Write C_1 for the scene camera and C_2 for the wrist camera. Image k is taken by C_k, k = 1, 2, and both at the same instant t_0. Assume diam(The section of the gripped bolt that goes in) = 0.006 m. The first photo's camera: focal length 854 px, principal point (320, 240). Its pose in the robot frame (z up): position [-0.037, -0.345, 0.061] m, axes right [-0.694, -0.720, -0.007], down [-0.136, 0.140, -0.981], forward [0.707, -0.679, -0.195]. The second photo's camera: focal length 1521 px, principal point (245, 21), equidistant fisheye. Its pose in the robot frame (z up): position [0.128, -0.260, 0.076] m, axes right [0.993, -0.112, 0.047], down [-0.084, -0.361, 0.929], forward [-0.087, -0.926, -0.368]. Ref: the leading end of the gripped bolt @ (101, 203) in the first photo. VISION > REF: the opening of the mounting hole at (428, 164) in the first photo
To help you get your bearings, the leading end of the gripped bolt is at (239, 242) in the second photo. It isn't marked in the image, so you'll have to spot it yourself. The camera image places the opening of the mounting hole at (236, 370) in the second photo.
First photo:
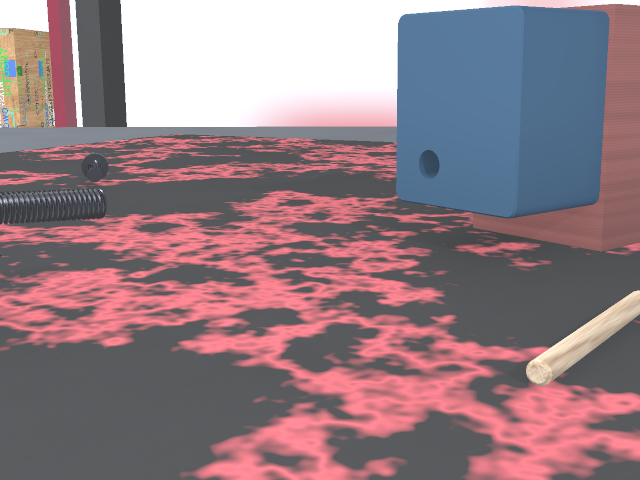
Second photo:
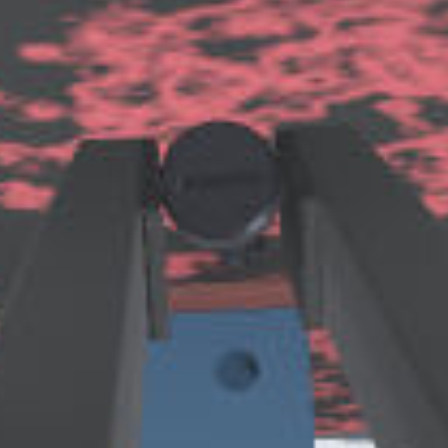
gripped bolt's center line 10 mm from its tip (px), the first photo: (51, 205)
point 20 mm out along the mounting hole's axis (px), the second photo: (235, 351)
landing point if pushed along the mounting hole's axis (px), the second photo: (245, 362)
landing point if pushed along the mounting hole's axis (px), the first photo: (424, 169)
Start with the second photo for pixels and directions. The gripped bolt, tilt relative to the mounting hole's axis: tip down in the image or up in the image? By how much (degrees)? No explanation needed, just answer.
4° up
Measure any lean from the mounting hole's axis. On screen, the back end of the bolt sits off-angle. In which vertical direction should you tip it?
Up
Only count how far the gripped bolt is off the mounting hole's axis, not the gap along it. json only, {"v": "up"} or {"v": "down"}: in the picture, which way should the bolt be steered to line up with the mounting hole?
{"v": "down"}
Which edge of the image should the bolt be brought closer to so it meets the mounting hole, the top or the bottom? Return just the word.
bottom
